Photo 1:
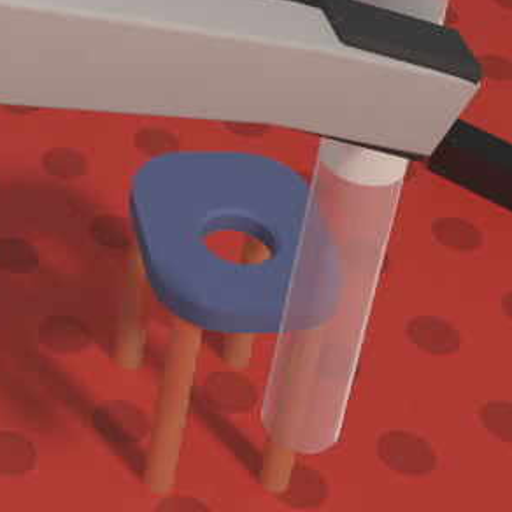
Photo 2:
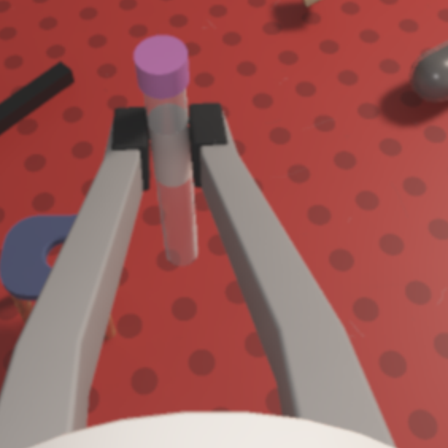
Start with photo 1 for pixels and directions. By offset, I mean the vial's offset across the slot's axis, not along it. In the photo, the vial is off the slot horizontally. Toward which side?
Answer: The right side
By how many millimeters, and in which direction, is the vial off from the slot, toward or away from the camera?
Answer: 39.8 mm toward the camera
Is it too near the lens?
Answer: Yes
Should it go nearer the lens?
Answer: No
